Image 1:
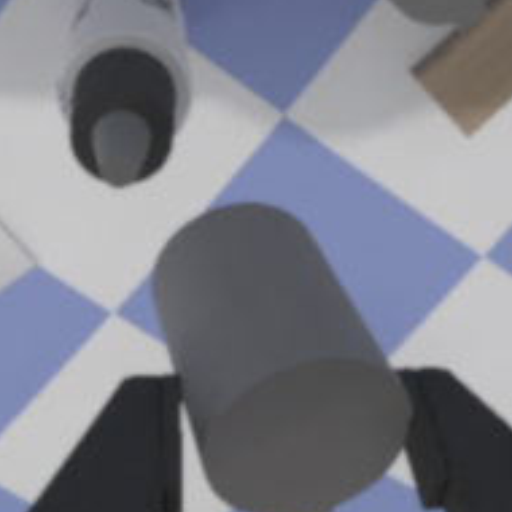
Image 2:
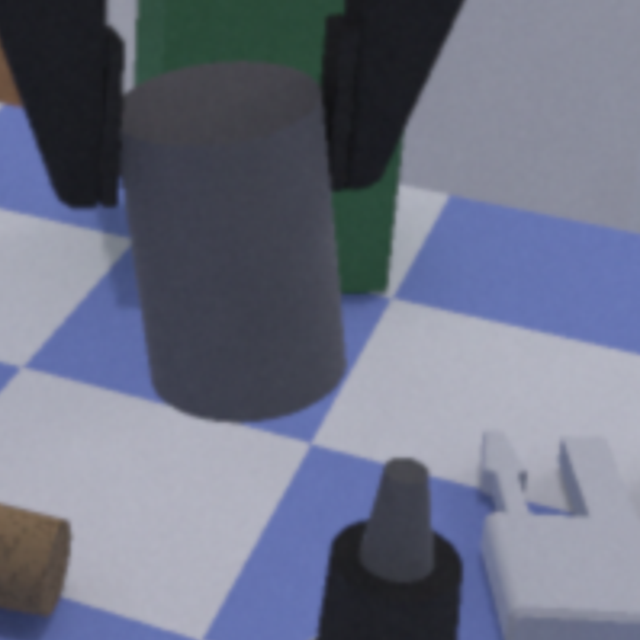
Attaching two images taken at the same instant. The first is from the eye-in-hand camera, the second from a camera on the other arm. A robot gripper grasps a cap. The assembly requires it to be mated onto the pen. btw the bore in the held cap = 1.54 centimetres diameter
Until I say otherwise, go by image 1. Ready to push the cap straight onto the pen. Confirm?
Not yet. Tilt the cap's back end 9 deg to the left and 4 deg nearer to the camera, pivoting on its leading end. Move the cap 12 mm to the left and 11 mm nearer to the camera. Then slide it straight on.
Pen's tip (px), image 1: (119, 171)
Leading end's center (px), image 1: (235, 276)
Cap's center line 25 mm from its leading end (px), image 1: (298, 418)
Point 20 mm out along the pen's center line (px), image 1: (113, 254)
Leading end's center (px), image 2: (248, 369)
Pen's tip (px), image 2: (406, 470)
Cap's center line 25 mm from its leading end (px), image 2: (220, 137)
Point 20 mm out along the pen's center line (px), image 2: (428, 287)
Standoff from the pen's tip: 6 mm
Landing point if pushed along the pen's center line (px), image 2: (244, 425)
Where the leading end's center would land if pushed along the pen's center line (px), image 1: (231, 249)
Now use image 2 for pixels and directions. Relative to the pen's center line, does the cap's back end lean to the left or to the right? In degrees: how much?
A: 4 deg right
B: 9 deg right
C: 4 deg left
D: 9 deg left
D
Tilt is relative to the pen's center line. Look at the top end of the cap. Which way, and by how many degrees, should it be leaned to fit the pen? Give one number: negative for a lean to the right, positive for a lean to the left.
-9°
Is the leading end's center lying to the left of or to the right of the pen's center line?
Left
